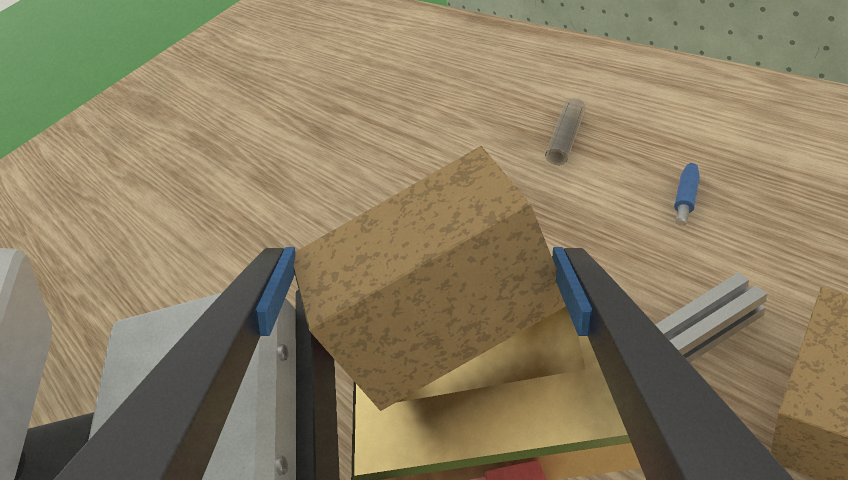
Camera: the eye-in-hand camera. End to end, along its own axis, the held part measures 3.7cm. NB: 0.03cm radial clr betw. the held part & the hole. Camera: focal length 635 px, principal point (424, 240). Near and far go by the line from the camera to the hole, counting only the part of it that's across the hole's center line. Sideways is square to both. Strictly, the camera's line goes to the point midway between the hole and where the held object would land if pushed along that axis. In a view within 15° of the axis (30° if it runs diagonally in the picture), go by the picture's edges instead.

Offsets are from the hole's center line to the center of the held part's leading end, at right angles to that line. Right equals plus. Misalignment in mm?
-2 mm
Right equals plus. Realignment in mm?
2 mm
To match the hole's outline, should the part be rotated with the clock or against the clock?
with
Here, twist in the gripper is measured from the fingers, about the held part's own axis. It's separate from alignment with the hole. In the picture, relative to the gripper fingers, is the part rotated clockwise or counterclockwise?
It's rotated counterclockwise.
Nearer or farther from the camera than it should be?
farther
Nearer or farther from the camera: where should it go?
nearer
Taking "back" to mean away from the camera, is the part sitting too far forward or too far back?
too far back
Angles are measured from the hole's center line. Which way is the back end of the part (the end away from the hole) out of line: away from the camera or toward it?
Away from the camera
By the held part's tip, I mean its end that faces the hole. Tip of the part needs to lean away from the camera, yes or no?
Yes
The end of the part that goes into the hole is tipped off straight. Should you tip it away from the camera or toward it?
away
